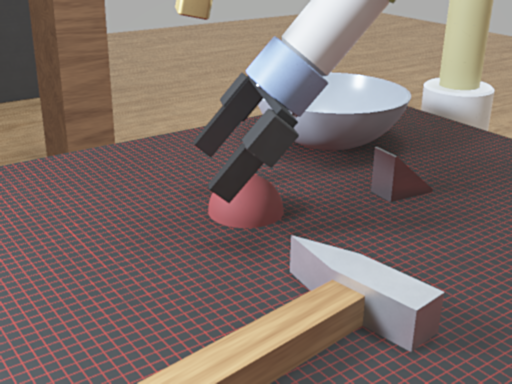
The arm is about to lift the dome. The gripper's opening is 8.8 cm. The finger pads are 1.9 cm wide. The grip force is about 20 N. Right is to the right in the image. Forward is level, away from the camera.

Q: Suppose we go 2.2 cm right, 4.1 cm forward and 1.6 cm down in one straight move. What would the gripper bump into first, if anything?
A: The dome
